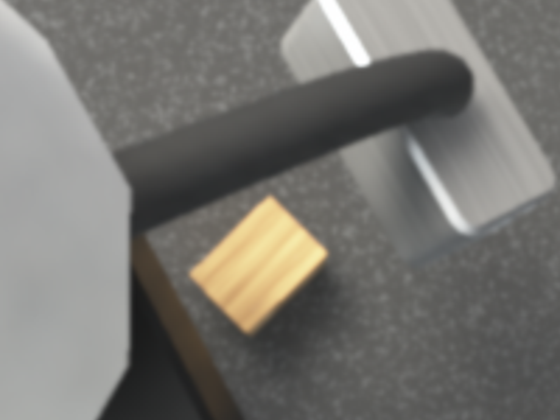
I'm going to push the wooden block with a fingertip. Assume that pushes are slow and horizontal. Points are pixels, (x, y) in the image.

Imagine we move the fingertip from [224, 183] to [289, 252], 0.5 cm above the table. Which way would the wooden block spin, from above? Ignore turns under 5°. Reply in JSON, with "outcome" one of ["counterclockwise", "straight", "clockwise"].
{"outcome": "clockwise"}
